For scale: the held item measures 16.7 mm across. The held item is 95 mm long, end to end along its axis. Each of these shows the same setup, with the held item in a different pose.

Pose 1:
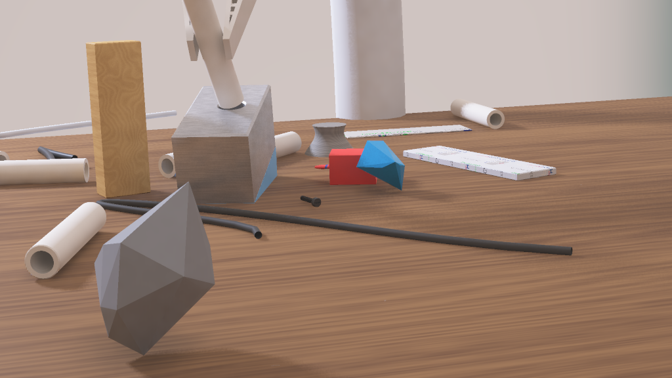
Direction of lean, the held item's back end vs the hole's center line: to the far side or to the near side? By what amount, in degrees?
12 degrees to the near side

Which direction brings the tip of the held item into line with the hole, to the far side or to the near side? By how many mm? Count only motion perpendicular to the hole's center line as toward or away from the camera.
0.0 mm

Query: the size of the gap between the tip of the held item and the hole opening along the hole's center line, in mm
2.5

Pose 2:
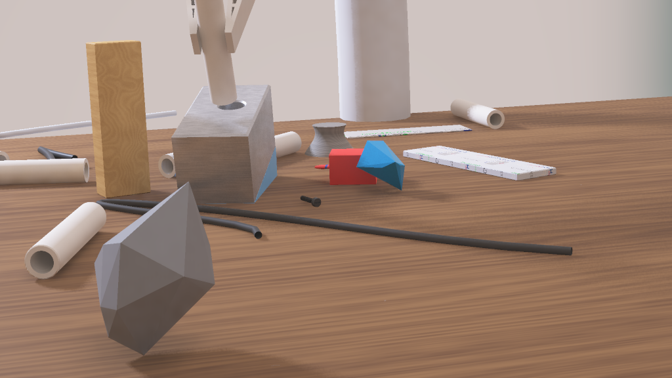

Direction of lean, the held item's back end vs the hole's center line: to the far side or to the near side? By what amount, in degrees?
13 degrees to the near side

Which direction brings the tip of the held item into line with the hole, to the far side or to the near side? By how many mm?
15.2 mm to the far side

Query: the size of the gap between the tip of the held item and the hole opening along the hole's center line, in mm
10.1

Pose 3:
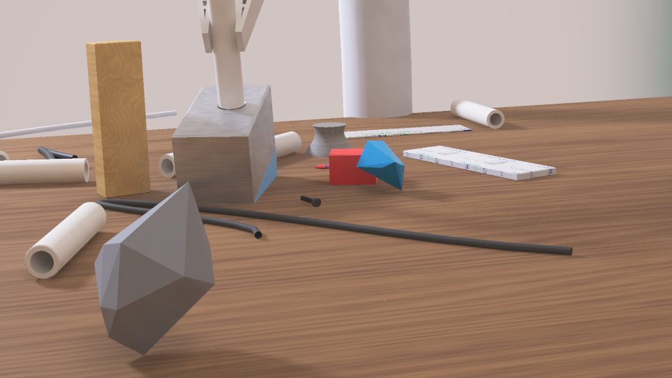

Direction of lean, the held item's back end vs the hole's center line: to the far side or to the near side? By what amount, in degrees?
0 degrees

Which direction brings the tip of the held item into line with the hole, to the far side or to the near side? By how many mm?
0.0 mm

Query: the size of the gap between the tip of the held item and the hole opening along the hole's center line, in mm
0.1

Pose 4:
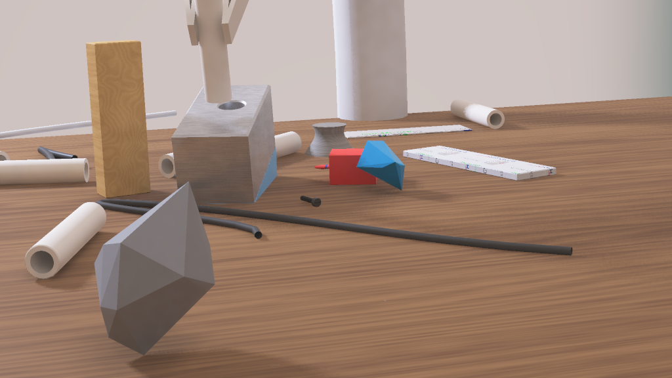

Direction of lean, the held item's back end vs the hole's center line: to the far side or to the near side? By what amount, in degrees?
0 degrees

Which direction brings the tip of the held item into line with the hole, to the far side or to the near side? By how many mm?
15.9 mm to the far side

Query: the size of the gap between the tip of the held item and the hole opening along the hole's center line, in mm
10.3

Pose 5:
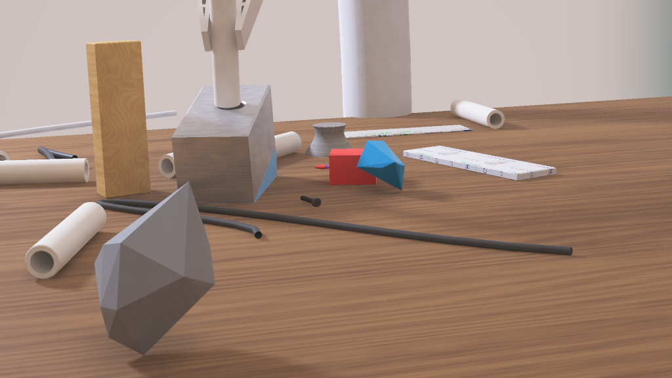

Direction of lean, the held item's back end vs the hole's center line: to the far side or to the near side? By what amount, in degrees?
1 degree to the far side

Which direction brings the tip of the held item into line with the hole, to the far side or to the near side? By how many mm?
1.4 mm to the near side

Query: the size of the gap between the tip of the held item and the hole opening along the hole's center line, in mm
0.6

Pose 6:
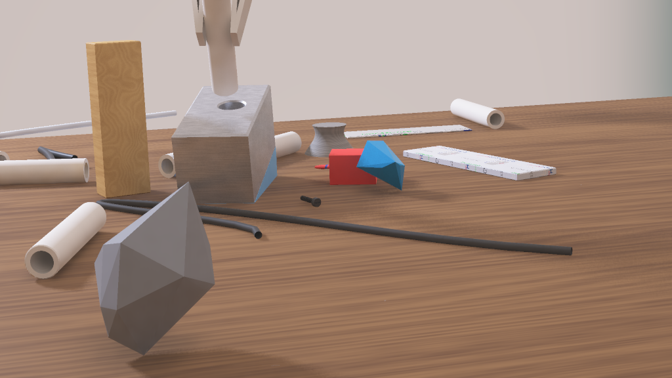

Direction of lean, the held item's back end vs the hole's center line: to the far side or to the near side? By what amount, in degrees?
20 degrees to the near side

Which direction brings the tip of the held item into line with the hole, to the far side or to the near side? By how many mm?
3.0 mm to the far side

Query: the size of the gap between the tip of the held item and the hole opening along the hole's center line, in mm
12.7

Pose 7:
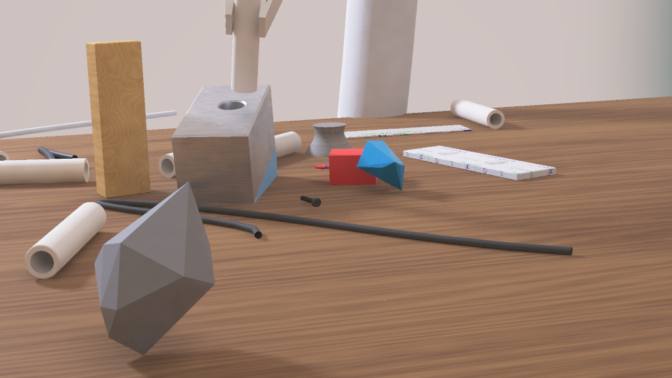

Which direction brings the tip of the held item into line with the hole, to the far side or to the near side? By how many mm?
1.9 mm to the near side

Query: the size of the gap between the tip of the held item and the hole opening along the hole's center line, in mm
9.4

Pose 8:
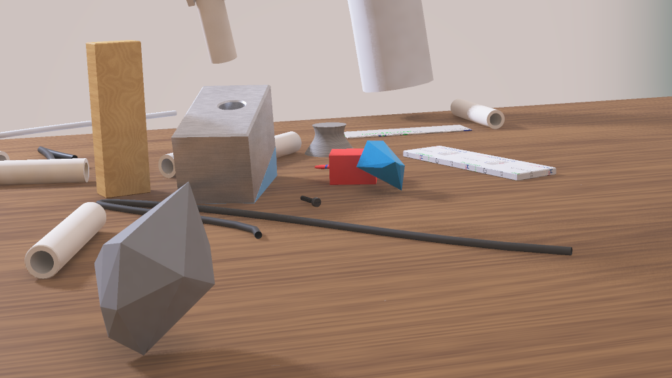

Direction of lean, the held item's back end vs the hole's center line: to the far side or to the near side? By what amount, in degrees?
2 degrees to the far side

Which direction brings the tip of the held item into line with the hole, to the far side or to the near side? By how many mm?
20.4 mm to the far side

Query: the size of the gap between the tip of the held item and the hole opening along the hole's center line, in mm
37.0
